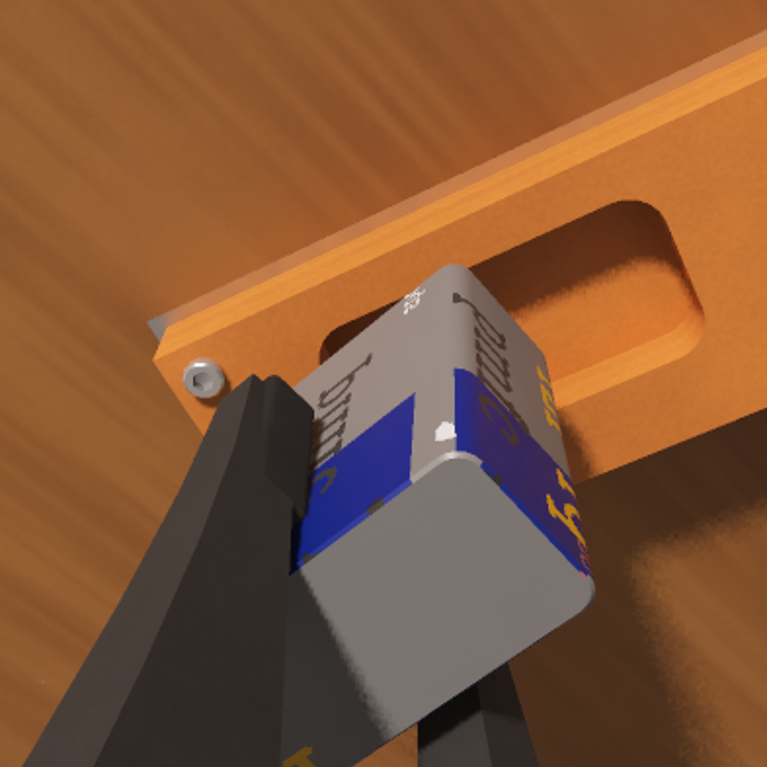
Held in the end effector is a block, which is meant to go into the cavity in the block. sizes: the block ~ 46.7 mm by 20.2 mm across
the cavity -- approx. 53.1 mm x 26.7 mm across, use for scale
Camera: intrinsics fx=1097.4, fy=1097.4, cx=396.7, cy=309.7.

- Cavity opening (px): [510, 342]
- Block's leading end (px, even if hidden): [373, 414]
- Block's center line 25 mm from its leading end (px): [359, 509]
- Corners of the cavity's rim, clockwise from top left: [304, 342], [651, 185], [717, 342], [387, 480]
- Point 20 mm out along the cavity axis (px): [525, 414]
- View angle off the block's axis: 26°
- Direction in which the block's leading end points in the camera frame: [0.04, -0.35, 0.94]
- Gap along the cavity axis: 11.6 mm
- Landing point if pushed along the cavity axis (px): [374, 373]
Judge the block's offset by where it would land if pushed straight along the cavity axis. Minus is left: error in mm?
-20.0 mm
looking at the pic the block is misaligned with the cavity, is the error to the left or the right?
to the left
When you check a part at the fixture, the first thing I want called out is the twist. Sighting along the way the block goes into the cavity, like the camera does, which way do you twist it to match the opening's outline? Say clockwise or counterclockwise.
clockwise
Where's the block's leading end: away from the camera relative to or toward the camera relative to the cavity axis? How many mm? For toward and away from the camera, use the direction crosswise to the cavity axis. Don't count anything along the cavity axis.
Away, 3.2 mm
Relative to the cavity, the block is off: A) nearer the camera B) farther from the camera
B
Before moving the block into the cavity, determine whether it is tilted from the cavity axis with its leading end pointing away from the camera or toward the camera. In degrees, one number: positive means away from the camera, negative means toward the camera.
5
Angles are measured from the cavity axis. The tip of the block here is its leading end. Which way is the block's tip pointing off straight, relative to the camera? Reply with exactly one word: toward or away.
away
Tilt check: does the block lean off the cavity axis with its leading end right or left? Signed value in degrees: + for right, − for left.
2
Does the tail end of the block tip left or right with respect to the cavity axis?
Left
